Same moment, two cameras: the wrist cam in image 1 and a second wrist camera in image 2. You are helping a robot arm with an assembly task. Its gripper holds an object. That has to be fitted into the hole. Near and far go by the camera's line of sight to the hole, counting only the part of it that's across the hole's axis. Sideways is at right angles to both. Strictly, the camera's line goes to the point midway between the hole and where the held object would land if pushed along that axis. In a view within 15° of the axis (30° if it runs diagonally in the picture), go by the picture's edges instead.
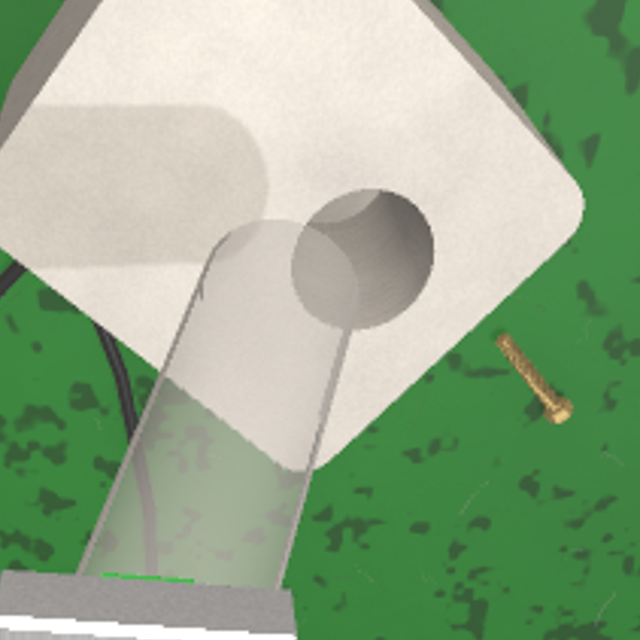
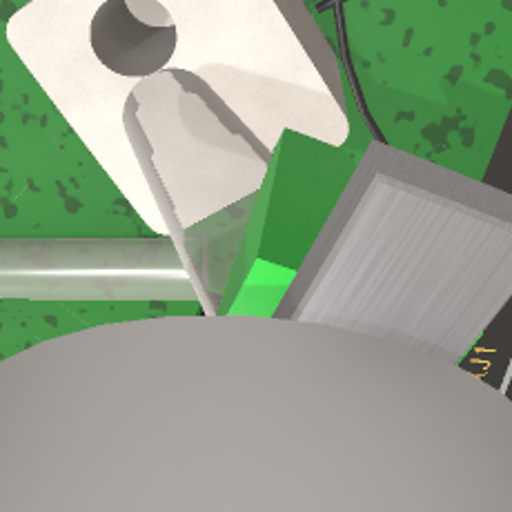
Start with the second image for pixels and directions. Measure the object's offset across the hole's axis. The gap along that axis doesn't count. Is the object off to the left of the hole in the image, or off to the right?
It's off to the right.

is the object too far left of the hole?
no

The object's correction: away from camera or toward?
Toward the camera.

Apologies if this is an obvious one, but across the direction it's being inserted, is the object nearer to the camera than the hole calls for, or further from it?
further

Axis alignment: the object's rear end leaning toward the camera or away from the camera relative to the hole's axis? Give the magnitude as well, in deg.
Toward, 13°

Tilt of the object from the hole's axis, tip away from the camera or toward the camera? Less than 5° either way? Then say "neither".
Away
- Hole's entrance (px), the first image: (362, 262)
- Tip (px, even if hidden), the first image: (280, 290)
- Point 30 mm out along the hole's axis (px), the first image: (384, 334)
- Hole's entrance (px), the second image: (132, 35)
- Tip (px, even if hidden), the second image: (169, 114)
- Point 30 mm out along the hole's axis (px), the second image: (113, 67)
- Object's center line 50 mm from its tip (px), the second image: (210, 176)
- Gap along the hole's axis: 30.5 mm
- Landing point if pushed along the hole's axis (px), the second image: (183, 76)
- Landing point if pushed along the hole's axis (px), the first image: (268, 219)
